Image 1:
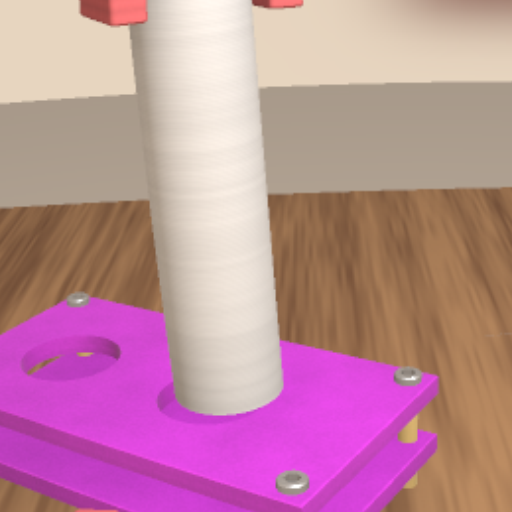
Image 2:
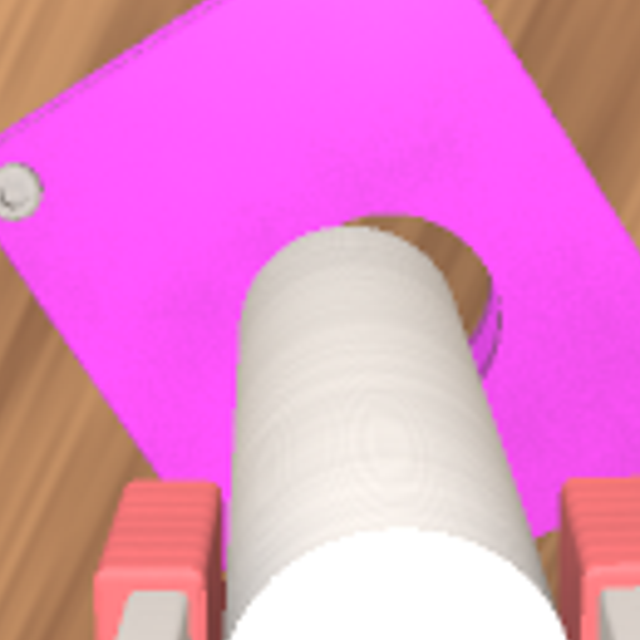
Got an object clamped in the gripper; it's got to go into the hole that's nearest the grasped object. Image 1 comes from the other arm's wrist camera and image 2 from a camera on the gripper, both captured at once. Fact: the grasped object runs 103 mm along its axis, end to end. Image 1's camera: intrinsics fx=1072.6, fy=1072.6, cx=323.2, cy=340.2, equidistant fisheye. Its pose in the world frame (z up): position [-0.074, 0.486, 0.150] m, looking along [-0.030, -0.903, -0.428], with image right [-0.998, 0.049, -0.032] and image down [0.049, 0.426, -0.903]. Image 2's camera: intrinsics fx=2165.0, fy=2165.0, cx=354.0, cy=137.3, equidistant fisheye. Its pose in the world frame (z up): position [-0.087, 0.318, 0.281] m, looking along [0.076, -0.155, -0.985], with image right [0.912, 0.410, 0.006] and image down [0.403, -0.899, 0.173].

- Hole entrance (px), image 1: (212, 396)
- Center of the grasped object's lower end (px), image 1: (229, 387)
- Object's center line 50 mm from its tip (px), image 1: (207, 189)
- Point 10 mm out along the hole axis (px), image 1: (209, 358)
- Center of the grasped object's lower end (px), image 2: (349, 333)
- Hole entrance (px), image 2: (389, 323)
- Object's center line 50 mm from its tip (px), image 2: (367, 467)
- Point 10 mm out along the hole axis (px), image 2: (391, 345)
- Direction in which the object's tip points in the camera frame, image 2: [-0.04, -0.17, 0.98]
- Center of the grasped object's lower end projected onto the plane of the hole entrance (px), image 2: (349, 332)
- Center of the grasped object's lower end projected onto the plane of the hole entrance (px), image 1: (229, 389)
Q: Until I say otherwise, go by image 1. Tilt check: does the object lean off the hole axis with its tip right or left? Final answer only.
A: Right
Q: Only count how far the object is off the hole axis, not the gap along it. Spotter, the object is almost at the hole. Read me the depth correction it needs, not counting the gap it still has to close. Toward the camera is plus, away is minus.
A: +3 mm
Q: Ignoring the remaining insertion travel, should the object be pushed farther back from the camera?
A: No.
